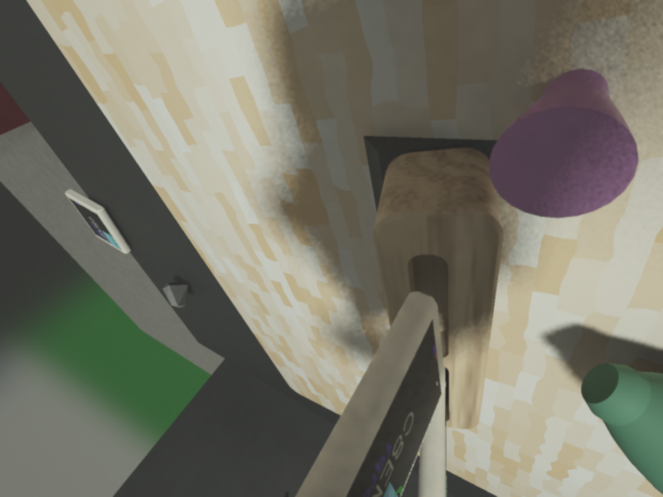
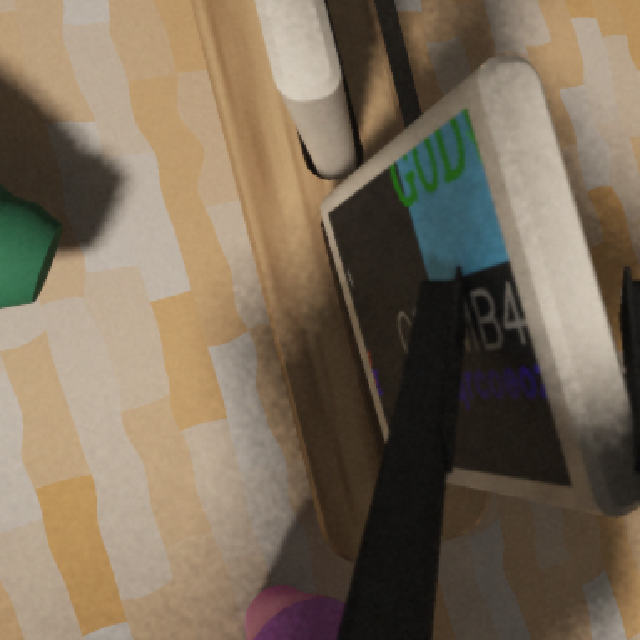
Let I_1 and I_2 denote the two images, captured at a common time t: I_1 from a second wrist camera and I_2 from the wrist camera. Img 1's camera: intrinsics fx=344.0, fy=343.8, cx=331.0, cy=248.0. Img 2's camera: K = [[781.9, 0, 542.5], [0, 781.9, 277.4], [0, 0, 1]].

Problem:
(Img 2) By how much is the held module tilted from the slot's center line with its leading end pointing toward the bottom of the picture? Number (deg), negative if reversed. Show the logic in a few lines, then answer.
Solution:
Leading end at [375, 331]
50 mm back along its center line: [498, 301]
If it were straight, that would be at [370, 344]
The difference has a component of 42.0 px toward the top of the picture
At about 7.85 px/mm, that's 42.0 / 7.85 = 5.4 mm
Its tail end leans asin(5.4 / 50) = 6° that way, so its leading end points toward the bottom of the picture
=> 6
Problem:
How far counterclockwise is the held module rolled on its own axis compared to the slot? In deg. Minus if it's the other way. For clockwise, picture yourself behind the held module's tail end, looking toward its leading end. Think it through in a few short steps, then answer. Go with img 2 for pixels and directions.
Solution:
Across its leading end, its midline runs from [338, 200] to [411, 463]
Matched to the slot, that would run from [342, 199] to [408, 464]
So it's rolled about 2° counterclockwise
=> 2
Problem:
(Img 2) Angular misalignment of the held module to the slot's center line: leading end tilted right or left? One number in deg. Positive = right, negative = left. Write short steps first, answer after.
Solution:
Leading end at [375, 331]
50 mm back along its center line: [498, 301]
If it were straight, that would be at [370, 344]
The difference has a component of 128.6 px right
At about 7.89 px/mm, that's 128.6 / 7.89 = 16.3 mm
Its tail end leans asin(16.3 / 50) = 19° that way, so its leading end points left
=> -19
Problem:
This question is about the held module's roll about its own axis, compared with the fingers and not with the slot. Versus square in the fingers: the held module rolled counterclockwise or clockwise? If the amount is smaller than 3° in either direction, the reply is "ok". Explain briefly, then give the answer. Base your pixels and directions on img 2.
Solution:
Across its leading end, its midline runs from [338, 200] to [411, 463]
Square in the fingers, that would run from [379, 199] to [370, 472]
So it's rolled about 18° counterclockwise
=> counterclockwise
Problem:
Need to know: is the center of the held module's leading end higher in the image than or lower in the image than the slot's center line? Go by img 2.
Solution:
higher
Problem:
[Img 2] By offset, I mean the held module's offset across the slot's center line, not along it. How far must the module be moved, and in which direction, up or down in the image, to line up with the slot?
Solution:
1.9 mm down
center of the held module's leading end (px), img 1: [430, 343]
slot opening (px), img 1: [430, 314]
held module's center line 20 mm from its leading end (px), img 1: [404, 398]
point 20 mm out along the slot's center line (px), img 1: [428, 369]
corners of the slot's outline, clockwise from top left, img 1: [406, 254], [448, 254], [448, 359], [418, 356]
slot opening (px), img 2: [379, 339]
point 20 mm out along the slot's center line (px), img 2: [378, 344]
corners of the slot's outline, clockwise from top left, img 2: [315, 207], [374, 195], [441, 469], [383, 485]
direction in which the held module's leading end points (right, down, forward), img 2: [-0.51, 0.14, 0.85]
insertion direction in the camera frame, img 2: [-0.20, 0.04, 0.98]
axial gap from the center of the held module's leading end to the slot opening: 9.8 mm
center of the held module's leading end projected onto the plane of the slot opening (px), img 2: [375, 330]
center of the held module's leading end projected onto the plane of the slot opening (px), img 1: [431, 318]
